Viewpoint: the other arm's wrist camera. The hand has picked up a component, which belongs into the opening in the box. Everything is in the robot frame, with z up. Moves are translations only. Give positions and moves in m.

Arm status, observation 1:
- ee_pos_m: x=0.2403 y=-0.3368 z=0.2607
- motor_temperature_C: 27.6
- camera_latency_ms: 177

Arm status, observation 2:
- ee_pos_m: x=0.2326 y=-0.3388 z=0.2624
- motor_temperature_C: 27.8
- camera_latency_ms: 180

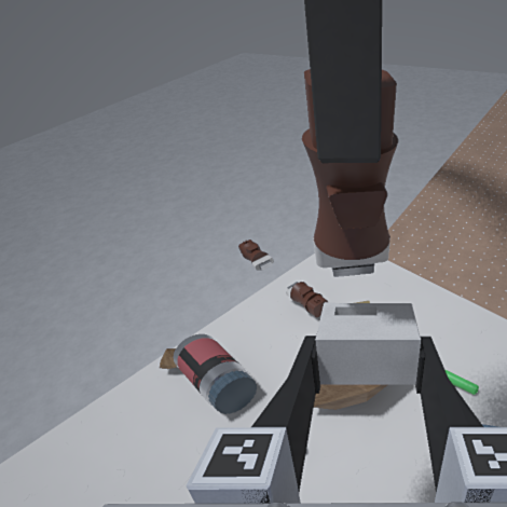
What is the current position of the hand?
x=0.2326 y=-0.3388 z=0.2624
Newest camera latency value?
180 ms
